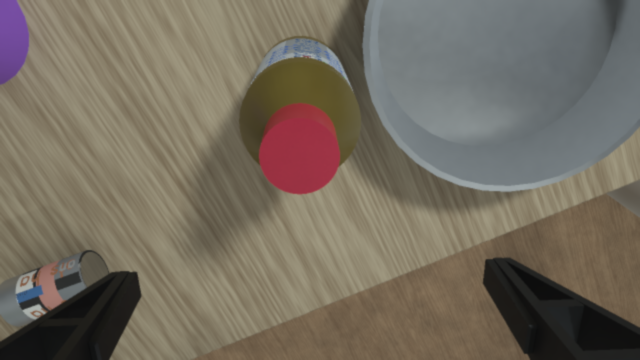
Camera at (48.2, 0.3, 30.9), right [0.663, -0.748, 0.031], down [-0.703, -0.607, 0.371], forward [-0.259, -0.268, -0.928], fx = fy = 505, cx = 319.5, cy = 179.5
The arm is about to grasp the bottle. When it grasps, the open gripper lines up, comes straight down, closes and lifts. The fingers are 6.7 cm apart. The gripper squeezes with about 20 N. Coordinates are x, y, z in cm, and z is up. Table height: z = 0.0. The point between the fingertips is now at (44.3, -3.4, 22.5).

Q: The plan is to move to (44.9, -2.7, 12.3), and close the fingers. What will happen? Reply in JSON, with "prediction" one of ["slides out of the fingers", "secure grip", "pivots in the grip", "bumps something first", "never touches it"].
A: {"prediction": "slides out of the fingers"}

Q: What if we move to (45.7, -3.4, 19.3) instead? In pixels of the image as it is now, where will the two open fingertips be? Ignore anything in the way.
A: (211, 173) and (482, 164)

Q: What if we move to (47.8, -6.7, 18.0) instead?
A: (364, 177) and (604, 169)
